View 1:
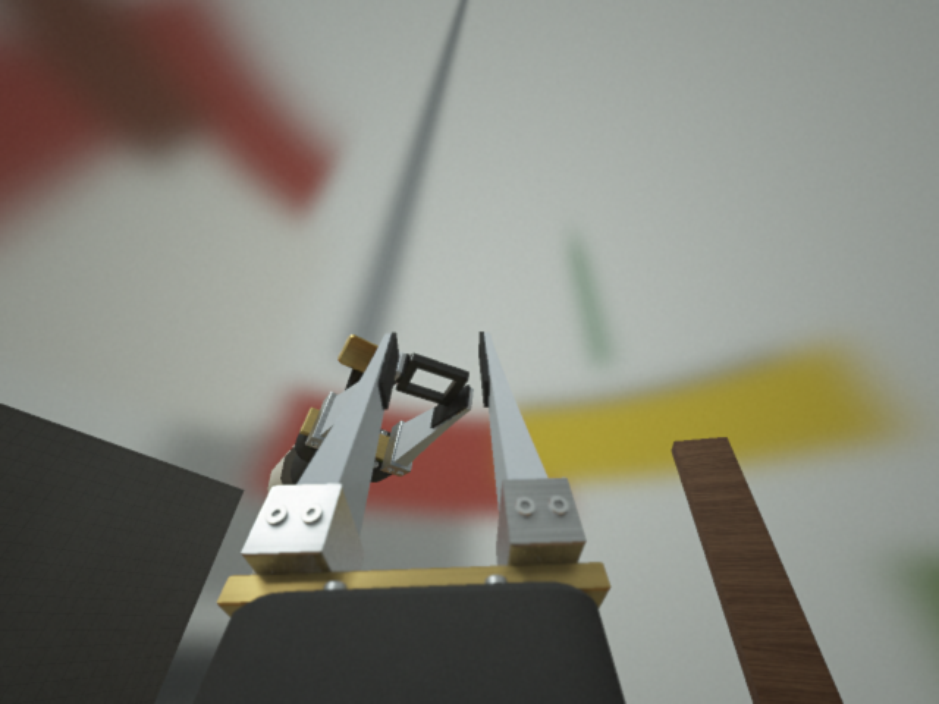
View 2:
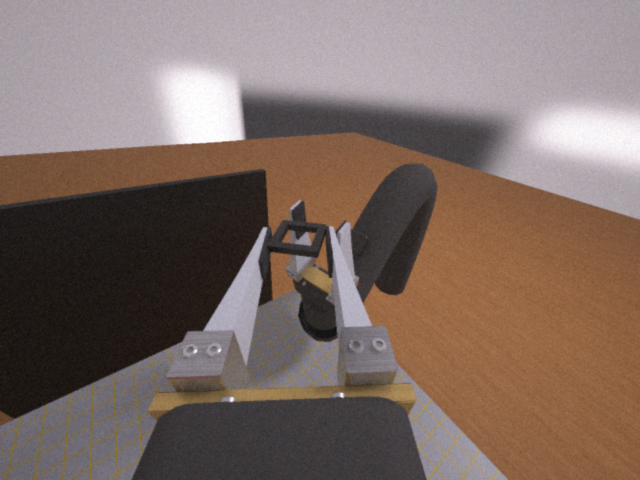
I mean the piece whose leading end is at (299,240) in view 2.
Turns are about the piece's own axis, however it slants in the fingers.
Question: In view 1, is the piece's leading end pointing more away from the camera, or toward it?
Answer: Toward

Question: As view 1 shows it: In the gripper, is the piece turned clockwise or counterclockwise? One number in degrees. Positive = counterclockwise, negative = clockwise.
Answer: +13

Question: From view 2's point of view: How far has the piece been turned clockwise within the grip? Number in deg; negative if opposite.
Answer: +13

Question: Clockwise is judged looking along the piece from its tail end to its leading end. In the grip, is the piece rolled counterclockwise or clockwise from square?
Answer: Clockwise

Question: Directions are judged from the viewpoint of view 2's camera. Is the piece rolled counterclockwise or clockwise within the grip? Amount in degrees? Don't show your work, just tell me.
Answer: 13° clockwise
